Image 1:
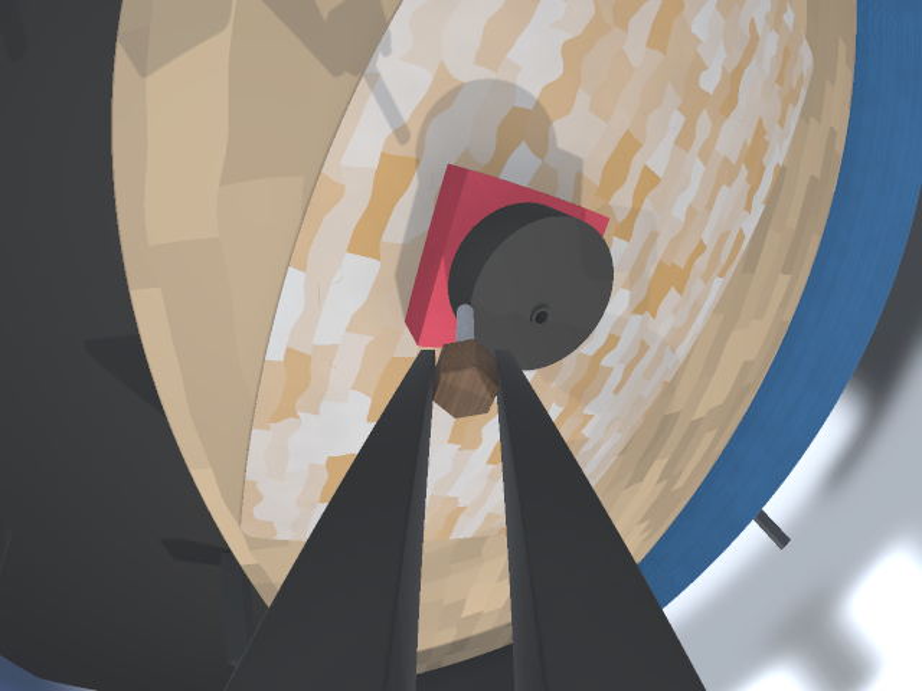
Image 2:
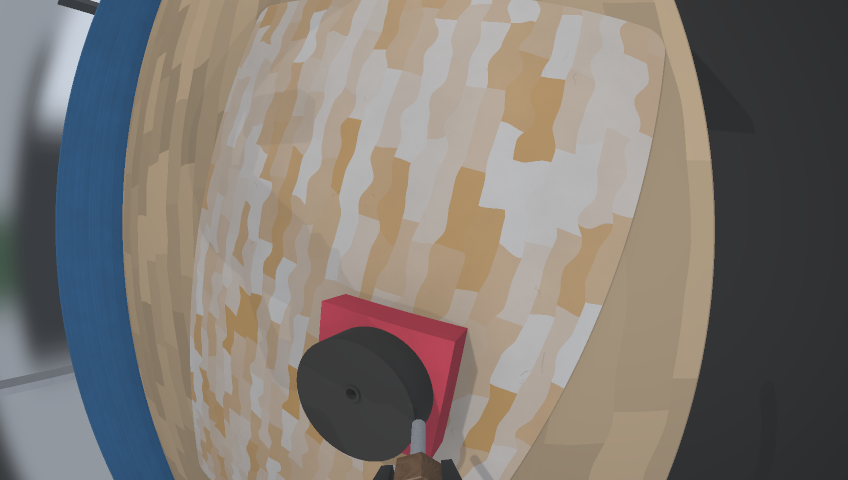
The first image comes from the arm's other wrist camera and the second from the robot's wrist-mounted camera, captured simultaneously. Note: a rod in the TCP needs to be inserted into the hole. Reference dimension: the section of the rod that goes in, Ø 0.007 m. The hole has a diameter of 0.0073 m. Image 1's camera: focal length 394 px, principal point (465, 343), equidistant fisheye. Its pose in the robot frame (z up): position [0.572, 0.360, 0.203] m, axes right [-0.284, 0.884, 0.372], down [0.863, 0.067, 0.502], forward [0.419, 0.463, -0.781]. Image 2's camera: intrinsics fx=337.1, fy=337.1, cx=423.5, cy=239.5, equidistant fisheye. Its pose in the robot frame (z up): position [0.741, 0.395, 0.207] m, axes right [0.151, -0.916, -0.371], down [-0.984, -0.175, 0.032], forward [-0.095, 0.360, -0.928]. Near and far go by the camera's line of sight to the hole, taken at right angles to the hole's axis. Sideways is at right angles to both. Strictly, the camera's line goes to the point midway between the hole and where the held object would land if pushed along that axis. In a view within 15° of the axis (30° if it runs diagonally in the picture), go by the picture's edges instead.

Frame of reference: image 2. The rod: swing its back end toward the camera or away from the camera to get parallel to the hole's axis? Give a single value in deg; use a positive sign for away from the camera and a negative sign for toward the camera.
+16
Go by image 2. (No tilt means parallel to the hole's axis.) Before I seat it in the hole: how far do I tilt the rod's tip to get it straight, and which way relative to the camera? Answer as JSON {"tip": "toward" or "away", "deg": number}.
{"tip": "toward", "deg": 16}
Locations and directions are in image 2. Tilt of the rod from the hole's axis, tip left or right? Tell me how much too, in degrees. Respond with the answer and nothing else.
Left, 15 degrees
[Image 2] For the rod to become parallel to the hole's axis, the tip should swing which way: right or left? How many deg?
Right, 15 degrees
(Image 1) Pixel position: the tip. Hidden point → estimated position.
(465, 311)
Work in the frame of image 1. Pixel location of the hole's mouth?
(541, 317)
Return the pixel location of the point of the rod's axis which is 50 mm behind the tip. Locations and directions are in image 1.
(465, 382)
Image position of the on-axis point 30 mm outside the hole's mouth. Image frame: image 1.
(576, 348)
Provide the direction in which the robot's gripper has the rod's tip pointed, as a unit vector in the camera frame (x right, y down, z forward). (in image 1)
[0.00, -0.52, 0.85]
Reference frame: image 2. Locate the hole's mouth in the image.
(351, 394)
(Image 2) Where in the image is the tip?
(418, 424)
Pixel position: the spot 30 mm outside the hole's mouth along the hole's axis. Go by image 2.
(319, 416)
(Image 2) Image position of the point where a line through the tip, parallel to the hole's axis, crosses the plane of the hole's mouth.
(421, 421)
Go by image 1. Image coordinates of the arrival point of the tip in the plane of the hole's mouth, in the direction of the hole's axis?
(461, 307)
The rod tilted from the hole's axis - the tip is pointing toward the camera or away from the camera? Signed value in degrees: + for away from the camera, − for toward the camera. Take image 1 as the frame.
+16
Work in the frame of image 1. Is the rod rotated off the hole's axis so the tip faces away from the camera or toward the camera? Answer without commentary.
Away
